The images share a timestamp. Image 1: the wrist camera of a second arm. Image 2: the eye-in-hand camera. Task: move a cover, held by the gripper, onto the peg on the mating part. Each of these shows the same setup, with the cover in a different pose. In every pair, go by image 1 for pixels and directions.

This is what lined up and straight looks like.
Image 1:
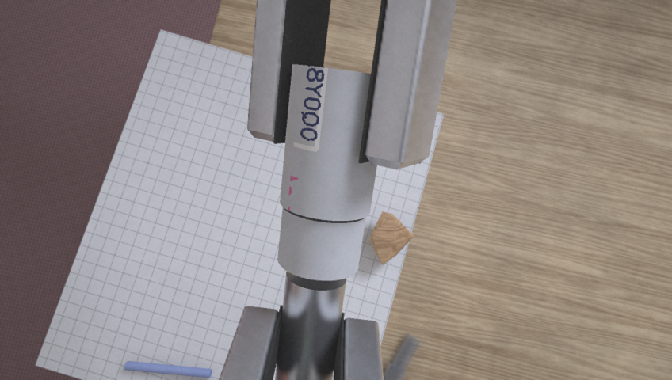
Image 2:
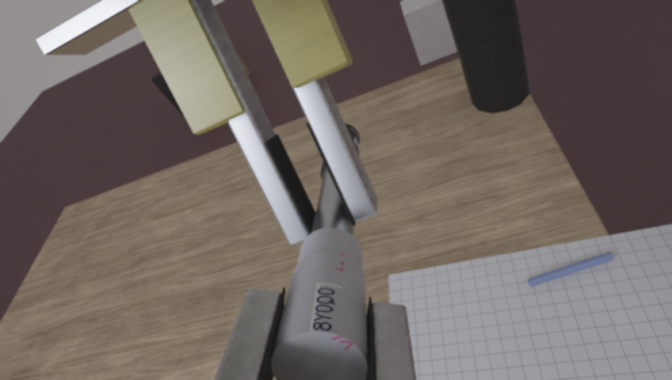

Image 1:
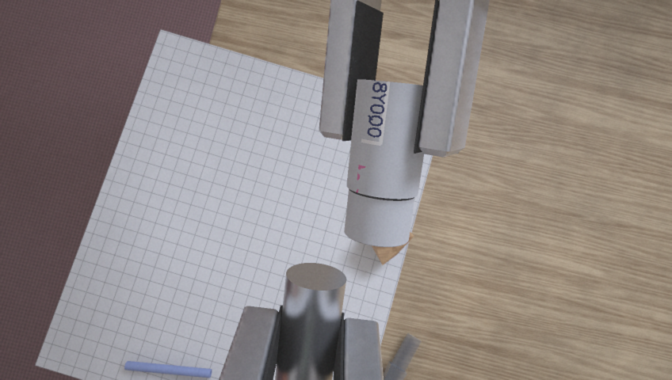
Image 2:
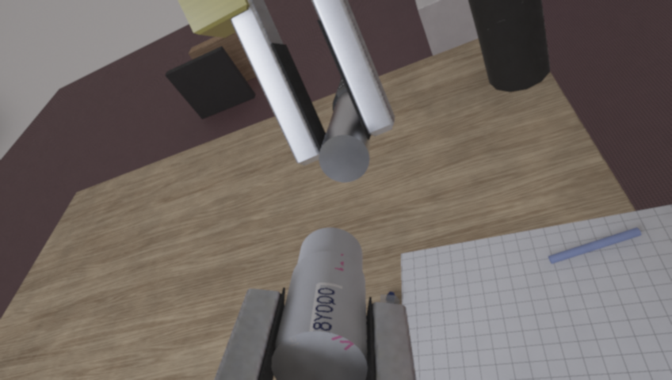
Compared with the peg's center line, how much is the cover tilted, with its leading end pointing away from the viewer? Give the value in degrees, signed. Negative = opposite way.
-1

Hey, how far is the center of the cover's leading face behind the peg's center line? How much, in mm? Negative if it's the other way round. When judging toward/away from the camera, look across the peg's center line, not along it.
28.5

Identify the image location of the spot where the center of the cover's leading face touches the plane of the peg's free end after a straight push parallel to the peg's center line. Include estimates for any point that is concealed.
(374, 243)

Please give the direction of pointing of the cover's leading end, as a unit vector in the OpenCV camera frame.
[-0.10, 0.97, 0.22]

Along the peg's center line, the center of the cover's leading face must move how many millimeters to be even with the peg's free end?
2.7 mm

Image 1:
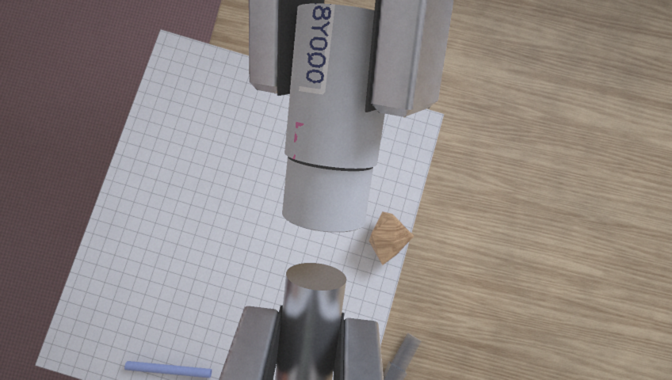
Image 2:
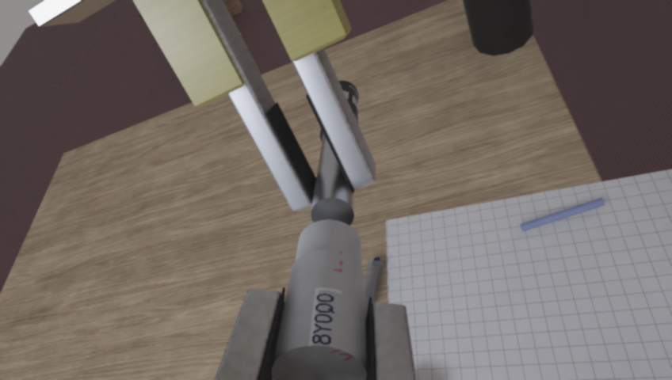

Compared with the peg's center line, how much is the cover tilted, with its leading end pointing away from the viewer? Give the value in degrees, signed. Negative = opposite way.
0

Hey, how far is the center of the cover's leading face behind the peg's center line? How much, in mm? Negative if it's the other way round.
-0.1

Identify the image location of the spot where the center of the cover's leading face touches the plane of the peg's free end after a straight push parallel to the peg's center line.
(316, 275)

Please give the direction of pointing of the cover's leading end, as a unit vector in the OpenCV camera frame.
[-0.12, 0.96, 0.24]

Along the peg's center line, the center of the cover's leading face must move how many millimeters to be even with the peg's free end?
15.3 mm

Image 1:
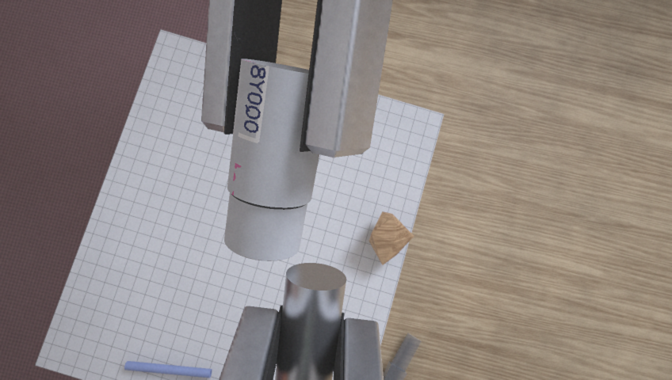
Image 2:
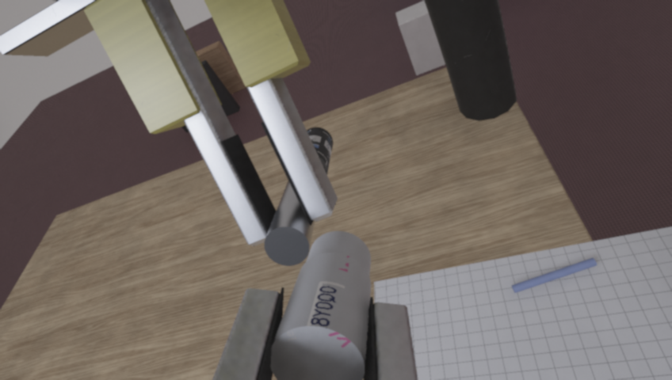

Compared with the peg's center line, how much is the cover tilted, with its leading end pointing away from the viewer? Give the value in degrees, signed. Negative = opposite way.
3

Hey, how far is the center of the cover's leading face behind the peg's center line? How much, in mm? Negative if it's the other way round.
10.3

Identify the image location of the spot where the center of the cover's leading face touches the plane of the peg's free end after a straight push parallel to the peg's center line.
(261, 253)

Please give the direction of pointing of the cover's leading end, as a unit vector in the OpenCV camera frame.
[-0.18, 0.94, 0.29]

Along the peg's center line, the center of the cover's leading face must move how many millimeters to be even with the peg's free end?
3.0 mm
